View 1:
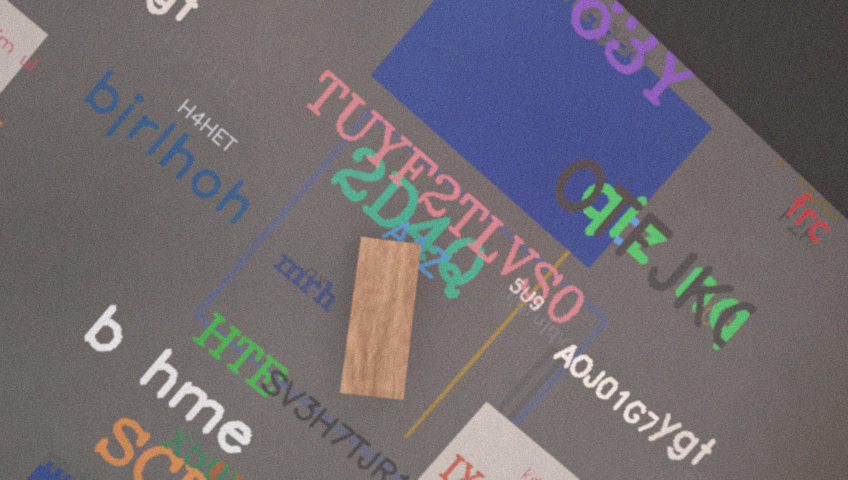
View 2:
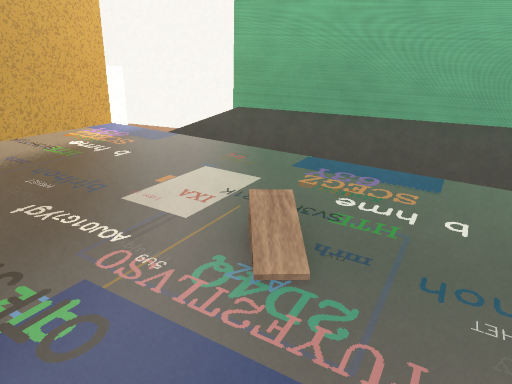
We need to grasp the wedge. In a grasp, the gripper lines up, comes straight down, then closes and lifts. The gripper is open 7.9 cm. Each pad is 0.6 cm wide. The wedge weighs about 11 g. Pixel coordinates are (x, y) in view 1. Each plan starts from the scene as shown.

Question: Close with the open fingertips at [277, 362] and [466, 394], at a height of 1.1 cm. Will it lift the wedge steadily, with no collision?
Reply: Yes

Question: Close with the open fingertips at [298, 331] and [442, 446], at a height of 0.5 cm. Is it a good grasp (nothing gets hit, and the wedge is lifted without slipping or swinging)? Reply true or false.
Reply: false

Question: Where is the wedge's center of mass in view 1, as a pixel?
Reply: [379, 331]

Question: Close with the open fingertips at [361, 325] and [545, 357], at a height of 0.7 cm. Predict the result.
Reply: A finger hits the wedge on the way in.

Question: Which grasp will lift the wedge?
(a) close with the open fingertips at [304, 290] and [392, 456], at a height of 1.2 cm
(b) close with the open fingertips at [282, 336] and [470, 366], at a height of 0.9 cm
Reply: (b)

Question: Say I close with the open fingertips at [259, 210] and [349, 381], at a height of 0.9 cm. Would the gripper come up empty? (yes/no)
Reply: yes

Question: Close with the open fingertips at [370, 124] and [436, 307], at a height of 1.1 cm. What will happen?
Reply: The fingers miss it, and close on air.

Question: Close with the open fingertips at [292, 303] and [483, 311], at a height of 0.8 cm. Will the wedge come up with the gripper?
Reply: Yes.

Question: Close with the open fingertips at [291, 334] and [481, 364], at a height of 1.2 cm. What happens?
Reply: It's held firmly, and lifts cleanly.
